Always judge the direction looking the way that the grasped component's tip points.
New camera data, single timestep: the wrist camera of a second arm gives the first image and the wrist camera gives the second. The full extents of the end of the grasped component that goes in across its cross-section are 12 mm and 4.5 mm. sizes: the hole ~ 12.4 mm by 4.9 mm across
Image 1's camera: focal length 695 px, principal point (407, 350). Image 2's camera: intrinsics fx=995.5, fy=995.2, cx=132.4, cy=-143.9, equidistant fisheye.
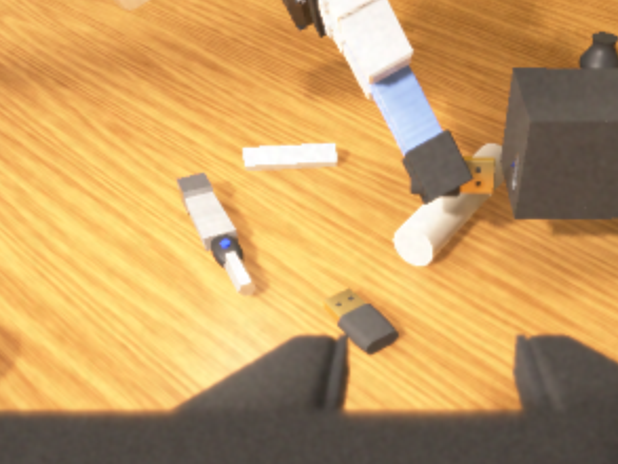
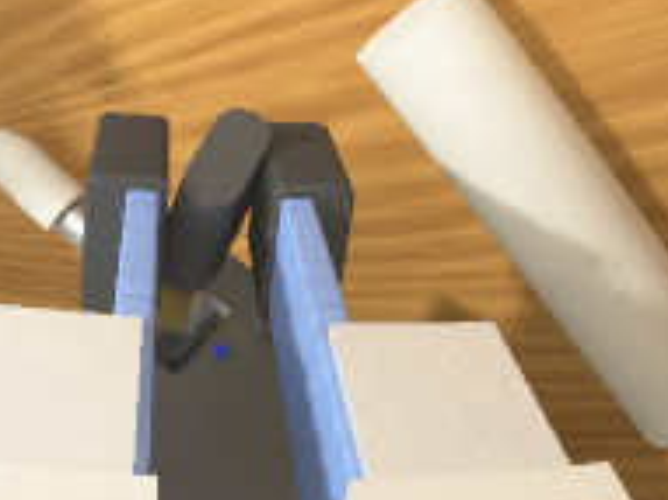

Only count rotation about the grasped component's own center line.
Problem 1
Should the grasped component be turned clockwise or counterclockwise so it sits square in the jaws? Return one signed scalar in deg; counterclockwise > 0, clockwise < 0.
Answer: 23
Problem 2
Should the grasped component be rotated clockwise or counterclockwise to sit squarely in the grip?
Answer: Counterclockwise
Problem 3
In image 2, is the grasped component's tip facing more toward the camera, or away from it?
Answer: Away
